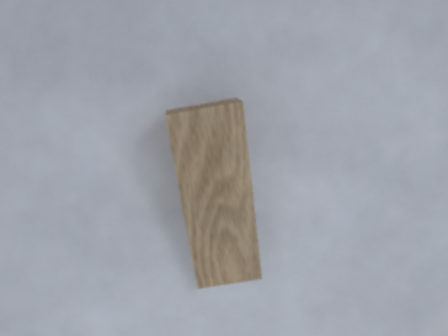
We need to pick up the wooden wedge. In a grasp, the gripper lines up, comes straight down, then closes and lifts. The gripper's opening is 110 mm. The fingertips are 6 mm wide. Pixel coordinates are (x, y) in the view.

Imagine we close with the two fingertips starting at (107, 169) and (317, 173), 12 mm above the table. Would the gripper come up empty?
No
